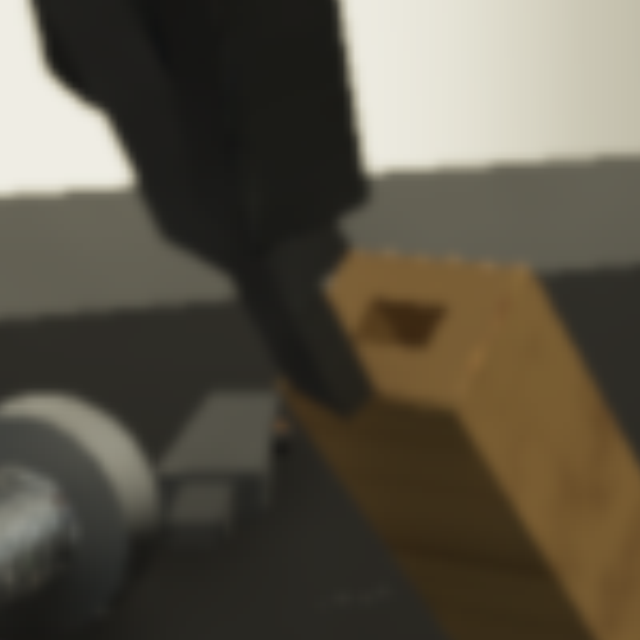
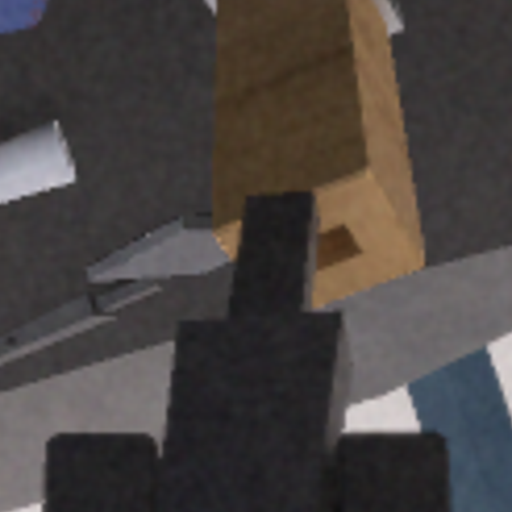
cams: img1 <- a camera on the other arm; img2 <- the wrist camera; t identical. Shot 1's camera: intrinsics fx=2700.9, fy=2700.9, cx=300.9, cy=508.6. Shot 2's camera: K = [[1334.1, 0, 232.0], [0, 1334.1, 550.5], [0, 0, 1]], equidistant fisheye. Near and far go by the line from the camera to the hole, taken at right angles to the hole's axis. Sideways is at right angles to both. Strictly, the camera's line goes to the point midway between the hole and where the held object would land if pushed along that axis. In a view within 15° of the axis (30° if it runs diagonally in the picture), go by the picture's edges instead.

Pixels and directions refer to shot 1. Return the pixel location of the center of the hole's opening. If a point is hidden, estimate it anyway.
(398, 323)
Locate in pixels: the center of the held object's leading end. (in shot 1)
(333, 390)
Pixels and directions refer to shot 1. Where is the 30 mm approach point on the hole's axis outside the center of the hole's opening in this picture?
(211, 21)
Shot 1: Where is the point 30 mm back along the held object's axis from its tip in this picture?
(177, 95)
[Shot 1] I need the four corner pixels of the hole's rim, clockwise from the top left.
(371, 297), (449, 306), (426, 350), (348, 340)
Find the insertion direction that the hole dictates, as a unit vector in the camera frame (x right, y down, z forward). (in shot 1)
[0.41, 0.58, 0.71]
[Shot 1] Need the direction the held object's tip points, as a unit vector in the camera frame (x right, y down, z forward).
[0.32, 0.55, 0.77]
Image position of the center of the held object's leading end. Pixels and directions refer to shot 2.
(283, 206)
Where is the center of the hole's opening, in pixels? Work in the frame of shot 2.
(320, 251)
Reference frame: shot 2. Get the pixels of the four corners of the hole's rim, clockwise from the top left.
(277, 250), (344, 223), (363, 253), (297, 279)
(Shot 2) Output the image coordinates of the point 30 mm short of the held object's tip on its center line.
(247, 491)
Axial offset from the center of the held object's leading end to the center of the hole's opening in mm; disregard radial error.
2 mm
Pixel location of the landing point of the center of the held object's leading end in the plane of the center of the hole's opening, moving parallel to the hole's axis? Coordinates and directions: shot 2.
(282, 188)
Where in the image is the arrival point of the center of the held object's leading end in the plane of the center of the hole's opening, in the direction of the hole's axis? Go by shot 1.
(348, 412)
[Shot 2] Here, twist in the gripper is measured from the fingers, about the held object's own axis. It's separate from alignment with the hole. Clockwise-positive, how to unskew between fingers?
+11°
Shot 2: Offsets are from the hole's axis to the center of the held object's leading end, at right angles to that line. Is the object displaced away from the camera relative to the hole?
No
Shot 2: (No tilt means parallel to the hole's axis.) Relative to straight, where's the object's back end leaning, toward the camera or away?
It's leaning away from the camera.
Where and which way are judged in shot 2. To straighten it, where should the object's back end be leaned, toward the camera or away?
It should be leaned toward the camera.
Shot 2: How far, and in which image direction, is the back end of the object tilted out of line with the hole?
6° to the left
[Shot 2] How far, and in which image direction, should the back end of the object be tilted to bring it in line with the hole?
6° to the right
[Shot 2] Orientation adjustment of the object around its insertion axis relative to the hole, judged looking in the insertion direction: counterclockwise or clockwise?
counterclockwise
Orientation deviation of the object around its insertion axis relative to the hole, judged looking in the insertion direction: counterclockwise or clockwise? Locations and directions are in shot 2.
clockwise
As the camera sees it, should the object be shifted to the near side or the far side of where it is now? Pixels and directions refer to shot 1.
the far side
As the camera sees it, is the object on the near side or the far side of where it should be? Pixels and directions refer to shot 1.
the near side
